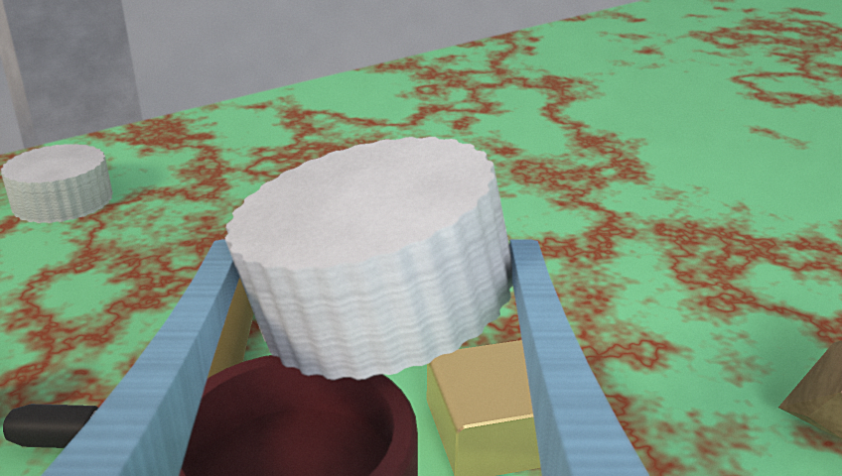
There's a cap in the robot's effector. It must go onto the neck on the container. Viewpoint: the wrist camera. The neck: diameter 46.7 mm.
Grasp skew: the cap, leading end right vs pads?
Yes
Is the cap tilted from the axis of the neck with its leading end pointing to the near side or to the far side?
Near side
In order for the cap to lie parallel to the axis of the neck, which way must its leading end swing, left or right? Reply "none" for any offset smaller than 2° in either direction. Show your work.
Leading end at (387,295)
20 mm back along its center line: (363,211)
If it were straight, that would be at (385,209)
The difference has a component of 22.0 px left
At about 5.14 px/mm, that's 22.0 / 5.14 = 4.3 mm
Its upper end leans asin(4.3 / 20) = 12° that way, so its leading end points right
Answer: Left
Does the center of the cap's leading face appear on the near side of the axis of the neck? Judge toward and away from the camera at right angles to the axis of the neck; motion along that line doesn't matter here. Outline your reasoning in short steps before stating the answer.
Leading end at (387,295), neck at (287,428)
Gap along the axis ≈ 8.5 mm
Pushed straight on, it lands at (388,329)
Its miss has a component of 90.2 px to the far side
Scale that way ≈ 3.22 px/mm
Offset = 90.2 / 3.22 = 28.0 mm
Answer: No
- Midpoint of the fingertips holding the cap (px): (376,248)
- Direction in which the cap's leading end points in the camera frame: [0.22, 0.86, 0.47]
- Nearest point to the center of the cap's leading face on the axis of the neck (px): (283,390)
